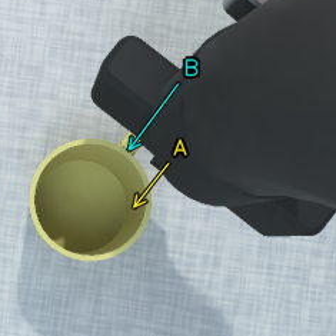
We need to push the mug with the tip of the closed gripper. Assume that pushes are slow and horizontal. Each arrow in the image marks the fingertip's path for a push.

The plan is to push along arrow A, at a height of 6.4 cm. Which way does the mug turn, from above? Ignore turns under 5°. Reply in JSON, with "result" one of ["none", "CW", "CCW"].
{"result": "CW"}
